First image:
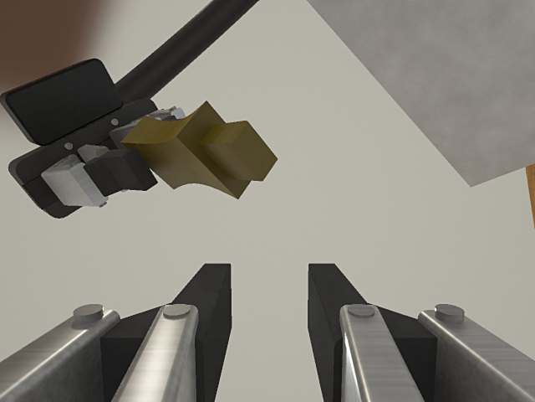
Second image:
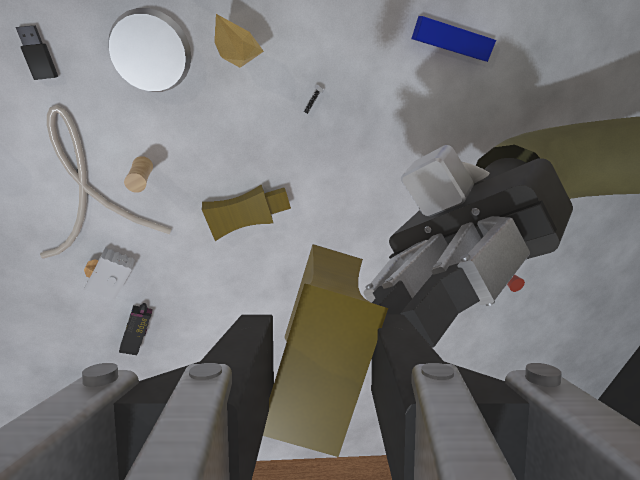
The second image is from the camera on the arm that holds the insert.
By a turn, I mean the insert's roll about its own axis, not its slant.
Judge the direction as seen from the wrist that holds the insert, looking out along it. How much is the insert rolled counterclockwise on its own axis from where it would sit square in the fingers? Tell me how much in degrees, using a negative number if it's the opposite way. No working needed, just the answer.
-17
